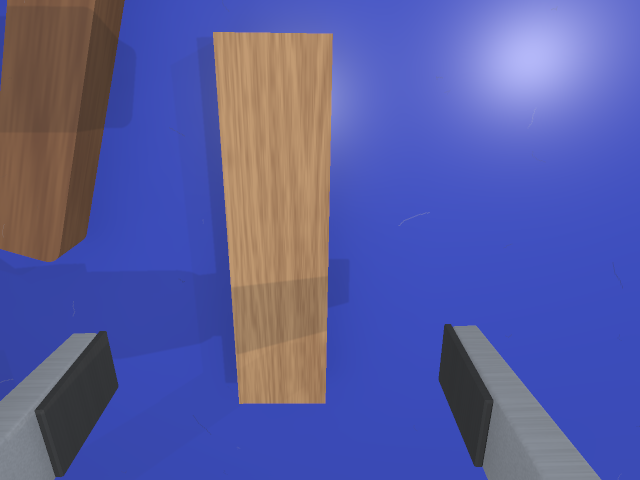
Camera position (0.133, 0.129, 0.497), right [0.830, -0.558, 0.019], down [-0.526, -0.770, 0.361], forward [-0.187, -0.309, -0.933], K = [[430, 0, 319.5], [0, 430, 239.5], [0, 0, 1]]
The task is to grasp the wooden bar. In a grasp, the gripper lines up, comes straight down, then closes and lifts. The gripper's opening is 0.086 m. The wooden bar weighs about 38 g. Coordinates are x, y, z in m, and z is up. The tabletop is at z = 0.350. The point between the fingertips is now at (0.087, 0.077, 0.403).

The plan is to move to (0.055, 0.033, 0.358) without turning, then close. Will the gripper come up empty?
No.

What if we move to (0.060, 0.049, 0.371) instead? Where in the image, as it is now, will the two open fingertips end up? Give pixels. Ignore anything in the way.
(148, 393) and (386, 388)
